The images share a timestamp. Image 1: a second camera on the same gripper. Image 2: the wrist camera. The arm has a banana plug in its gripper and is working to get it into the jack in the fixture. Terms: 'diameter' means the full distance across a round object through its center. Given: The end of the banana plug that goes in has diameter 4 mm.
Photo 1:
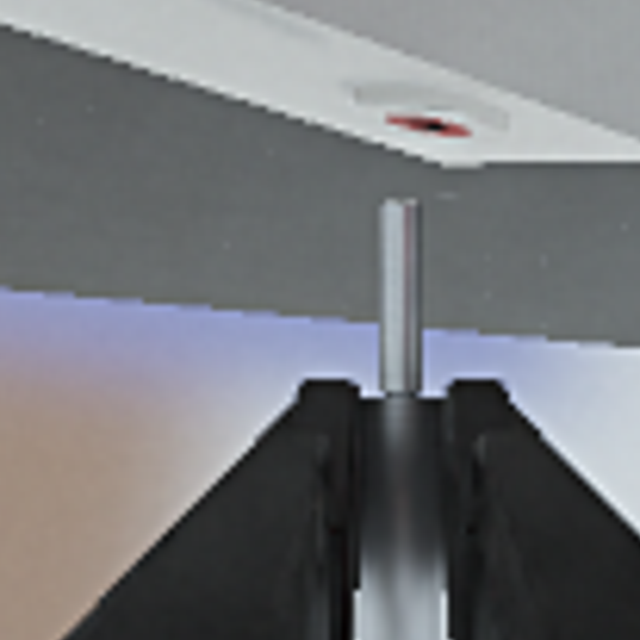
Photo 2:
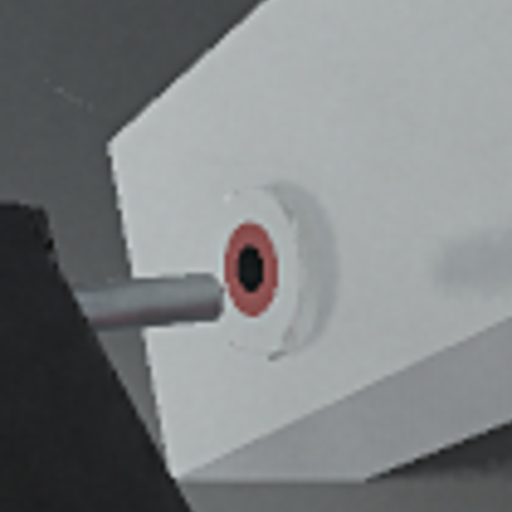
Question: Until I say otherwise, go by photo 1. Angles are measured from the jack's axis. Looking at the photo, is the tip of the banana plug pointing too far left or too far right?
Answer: It's pointing too far left.

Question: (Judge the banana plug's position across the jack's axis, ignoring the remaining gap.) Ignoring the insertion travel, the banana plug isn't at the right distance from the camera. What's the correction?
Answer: Move it farther from the camera.

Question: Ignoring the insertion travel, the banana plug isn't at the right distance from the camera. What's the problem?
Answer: It's too close to the camera.

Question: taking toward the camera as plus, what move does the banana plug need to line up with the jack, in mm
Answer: -7.7 mm

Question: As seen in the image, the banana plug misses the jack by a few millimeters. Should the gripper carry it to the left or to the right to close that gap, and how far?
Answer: To the right, 1.3 mm

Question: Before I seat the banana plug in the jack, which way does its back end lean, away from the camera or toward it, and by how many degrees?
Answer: Away from the camera, by 2 degrees.

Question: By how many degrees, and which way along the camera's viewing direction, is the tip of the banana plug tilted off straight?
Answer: 2° toward the camera
